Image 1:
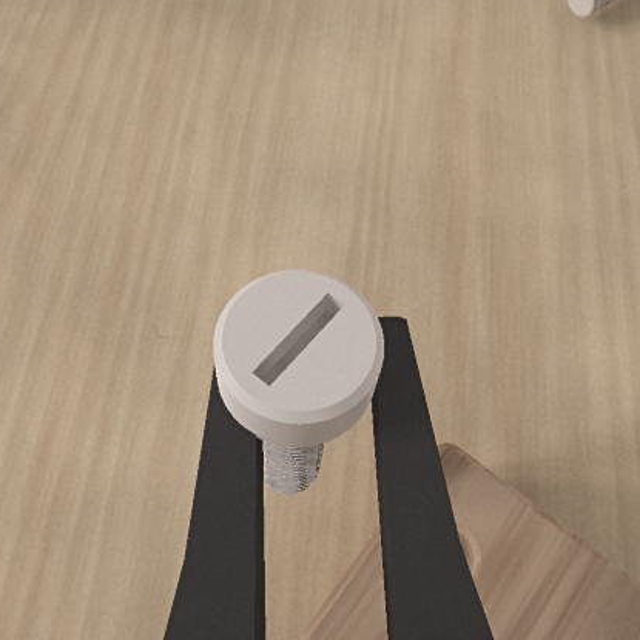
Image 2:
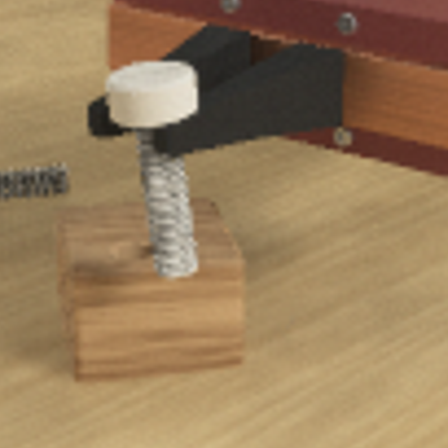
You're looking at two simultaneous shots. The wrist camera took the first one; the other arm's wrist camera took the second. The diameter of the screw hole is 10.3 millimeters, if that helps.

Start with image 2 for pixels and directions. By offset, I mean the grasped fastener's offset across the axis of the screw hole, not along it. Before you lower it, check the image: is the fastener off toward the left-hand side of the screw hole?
No
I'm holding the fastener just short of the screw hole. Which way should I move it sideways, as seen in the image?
Left.
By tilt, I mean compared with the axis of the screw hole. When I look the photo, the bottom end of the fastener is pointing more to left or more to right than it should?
right
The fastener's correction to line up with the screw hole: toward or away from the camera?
Away
